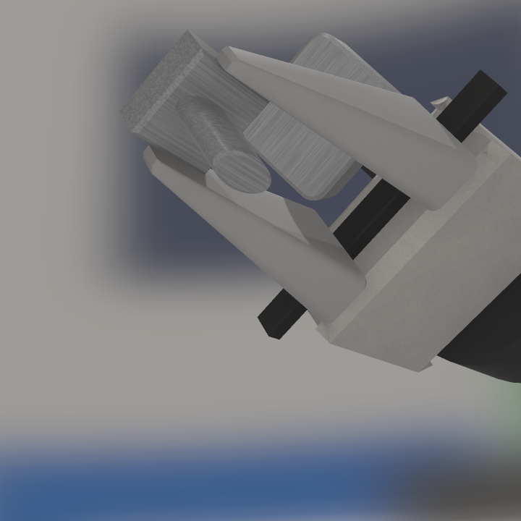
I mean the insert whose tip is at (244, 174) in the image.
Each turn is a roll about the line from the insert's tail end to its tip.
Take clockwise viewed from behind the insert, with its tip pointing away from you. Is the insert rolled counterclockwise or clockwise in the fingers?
Counterclockwise
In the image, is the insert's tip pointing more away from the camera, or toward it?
Toward
